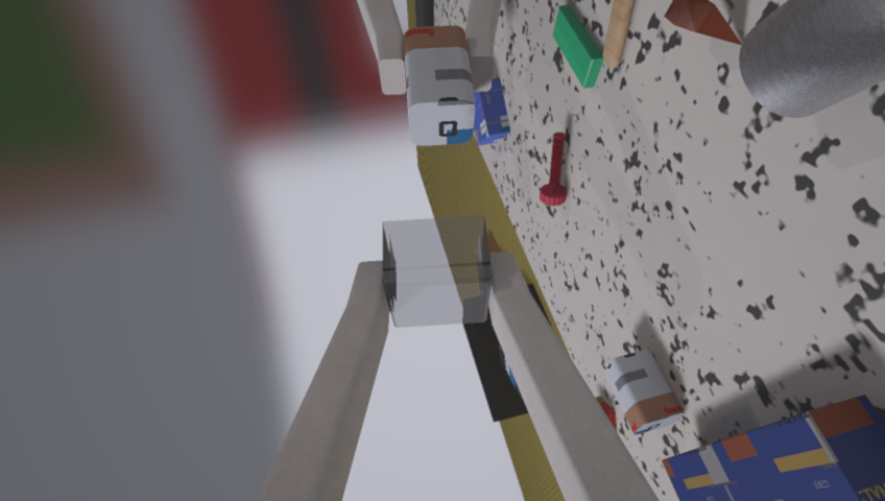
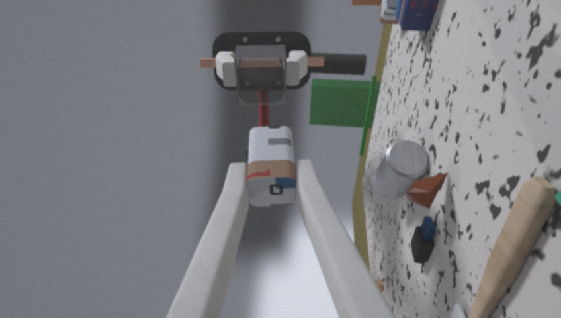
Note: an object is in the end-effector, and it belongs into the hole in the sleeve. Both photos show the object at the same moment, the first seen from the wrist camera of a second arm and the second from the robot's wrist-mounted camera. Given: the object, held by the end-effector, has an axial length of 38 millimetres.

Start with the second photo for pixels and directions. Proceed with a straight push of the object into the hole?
Not yet. Swing the object's tail end 6 deg toward the viewer, pivoting on its tip. Shift the object 0.52 cm to the left and 1.63 cm toward the viewer. Then slide it straight in.
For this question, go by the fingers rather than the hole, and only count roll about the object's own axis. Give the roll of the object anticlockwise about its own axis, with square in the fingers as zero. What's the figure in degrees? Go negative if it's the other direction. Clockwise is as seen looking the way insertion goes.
0
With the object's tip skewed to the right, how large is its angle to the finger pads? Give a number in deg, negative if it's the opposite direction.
1
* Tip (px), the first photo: (441, 124)
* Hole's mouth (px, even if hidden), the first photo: (435, 245)
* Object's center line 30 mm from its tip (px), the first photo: (436, 65)
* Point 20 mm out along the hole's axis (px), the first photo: (432, 200)
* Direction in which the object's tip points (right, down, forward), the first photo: [0.08, 0.90, -0.42]
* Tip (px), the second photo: (271, 141)
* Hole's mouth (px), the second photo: (261, 83)
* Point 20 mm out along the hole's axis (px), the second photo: (261, 98)
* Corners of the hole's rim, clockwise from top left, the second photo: (236, 61), (284, 60), (283, 103), (240, 103)
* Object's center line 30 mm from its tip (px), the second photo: (271, 181)
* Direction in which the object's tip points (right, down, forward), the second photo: [-0.03, -0.73, 0.68]
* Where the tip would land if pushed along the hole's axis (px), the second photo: (269, 104)
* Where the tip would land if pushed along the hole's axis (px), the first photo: (449, 218)
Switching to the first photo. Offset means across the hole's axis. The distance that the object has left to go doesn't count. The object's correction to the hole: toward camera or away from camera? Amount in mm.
Away from camera, 16.2 mm.
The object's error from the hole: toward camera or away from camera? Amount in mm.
Toward camera, 16.2 mm.
